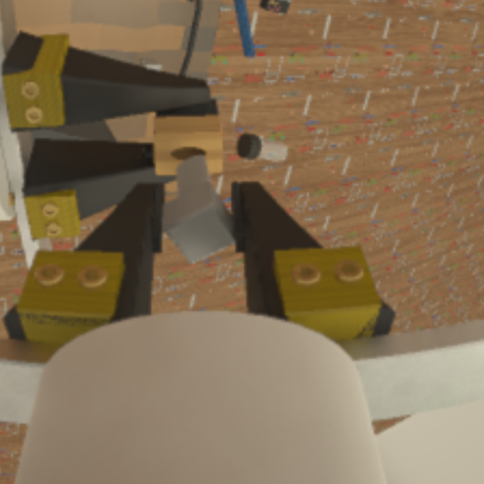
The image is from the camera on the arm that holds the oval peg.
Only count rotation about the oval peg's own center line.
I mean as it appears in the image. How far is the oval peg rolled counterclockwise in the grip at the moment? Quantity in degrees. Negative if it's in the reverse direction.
29
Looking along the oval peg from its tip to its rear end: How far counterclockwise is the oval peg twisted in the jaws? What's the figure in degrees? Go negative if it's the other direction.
-29
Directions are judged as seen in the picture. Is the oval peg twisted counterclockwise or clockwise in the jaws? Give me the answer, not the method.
Counterclockwise
